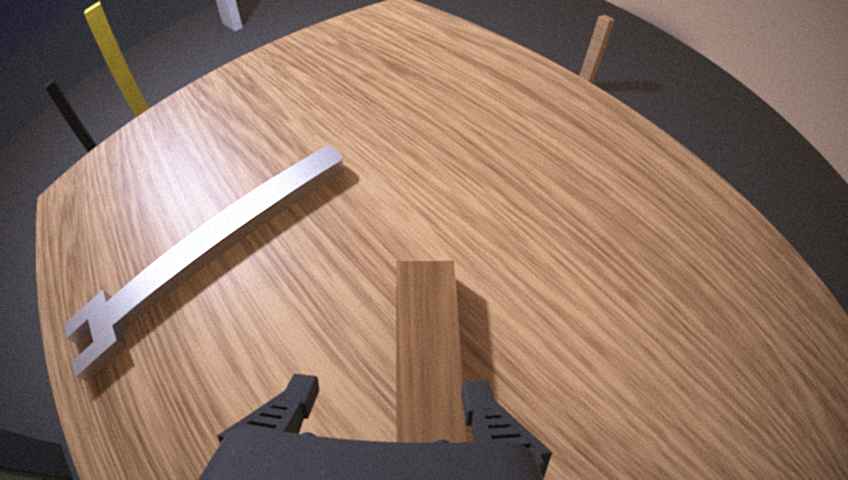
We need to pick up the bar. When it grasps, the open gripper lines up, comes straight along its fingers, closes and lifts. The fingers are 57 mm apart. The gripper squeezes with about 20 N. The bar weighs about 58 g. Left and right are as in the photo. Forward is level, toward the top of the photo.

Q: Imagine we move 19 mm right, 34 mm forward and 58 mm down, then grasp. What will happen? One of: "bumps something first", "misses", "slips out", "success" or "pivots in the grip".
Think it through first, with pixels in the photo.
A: Open fingertips: (381, 346) and (480, 347)
Their height above the table: 20 mm
Way in: clear.
The fingers overlap it by 5 mm from their tips.
Width at the pads: 36 mm
Once gripped, the pads press on it head-on.
Weight: about 58 g
Center of mass: (427, 359)
The pads can hold that.
Answer: success
